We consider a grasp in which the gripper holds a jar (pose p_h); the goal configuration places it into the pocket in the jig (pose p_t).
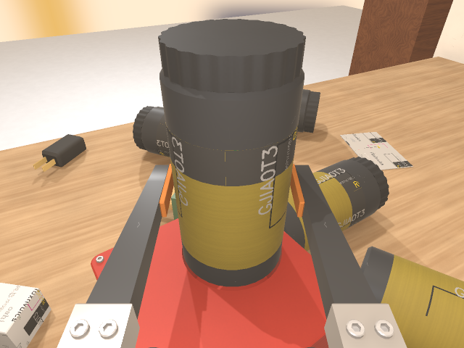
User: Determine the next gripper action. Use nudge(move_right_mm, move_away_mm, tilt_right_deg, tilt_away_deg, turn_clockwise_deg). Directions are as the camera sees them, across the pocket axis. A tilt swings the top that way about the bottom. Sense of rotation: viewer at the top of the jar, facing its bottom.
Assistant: nudge(0.0, -0.1, 0, 0, 0)
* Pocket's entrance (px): (232, 246)
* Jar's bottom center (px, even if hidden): (231, 246)
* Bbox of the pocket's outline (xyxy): [182, 212, 281, 290]
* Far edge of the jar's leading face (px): (231, 215)
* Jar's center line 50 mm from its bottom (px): (231, 180)
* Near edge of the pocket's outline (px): (232, 290)
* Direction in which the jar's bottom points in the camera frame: [0.00, 0.80, 0.60]
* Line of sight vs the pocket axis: 41°

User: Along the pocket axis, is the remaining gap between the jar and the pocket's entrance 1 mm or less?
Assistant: Yes
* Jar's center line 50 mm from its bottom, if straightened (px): (231, 179)
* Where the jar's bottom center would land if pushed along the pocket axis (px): (231, 246)
